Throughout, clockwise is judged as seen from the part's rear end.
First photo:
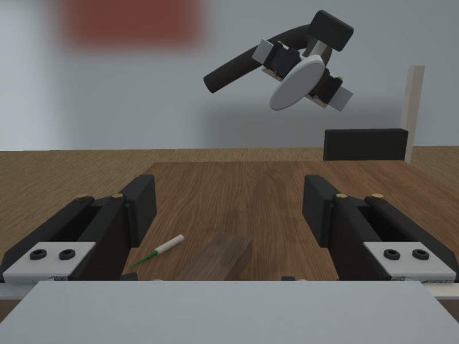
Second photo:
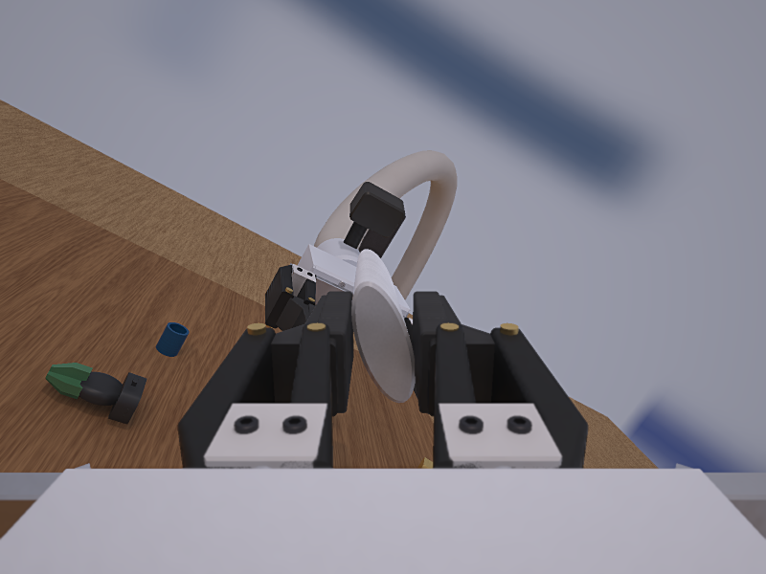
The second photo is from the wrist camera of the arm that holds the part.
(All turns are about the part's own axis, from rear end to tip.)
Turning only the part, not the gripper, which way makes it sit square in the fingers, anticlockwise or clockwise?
Clockwise

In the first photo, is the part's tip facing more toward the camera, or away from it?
Toward
